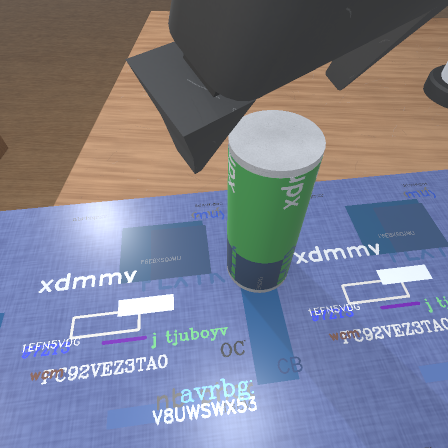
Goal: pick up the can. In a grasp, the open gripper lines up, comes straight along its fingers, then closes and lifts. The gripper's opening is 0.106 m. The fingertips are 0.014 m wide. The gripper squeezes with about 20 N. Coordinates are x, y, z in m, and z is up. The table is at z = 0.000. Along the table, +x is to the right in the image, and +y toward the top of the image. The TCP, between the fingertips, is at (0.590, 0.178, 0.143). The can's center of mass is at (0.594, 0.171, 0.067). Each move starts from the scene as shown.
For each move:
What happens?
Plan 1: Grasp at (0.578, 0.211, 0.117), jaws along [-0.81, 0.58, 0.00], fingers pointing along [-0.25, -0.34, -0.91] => A finger hits the can on the way in.
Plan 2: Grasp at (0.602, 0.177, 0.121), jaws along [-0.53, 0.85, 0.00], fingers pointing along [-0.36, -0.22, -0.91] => It's held firmly, and lifts cleanly.
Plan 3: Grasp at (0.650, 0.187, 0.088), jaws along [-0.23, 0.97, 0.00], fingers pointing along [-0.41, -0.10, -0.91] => The fingers miss it, and close on air.
